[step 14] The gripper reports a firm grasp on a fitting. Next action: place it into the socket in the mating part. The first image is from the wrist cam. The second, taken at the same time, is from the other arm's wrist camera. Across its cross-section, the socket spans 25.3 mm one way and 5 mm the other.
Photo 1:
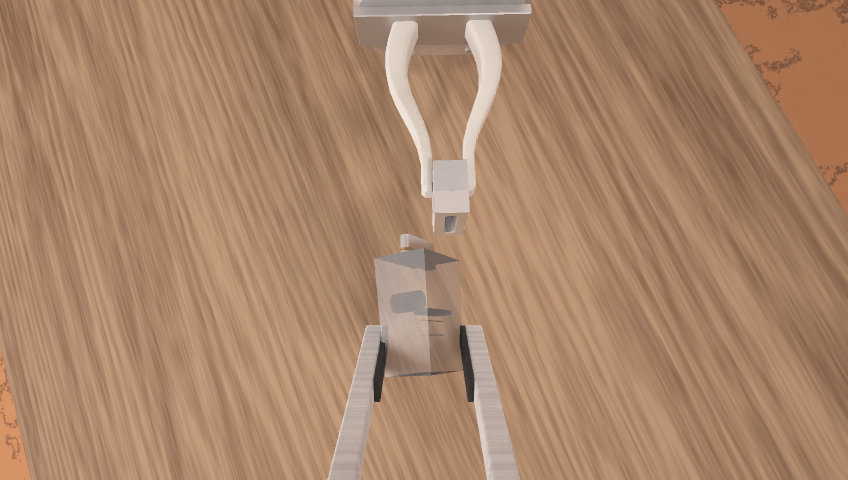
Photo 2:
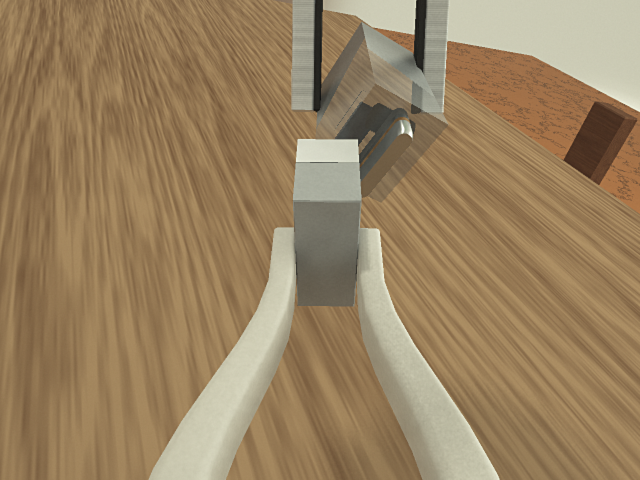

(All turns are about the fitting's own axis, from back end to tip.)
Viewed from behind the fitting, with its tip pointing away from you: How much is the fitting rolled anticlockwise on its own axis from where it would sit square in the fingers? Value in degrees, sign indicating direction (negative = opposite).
+31
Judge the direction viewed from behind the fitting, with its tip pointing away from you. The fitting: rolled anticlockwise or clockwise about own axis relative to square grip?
Anticlockwise
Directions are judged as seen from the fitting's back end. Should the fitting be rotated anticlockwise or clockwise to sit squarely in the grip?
Clockwise
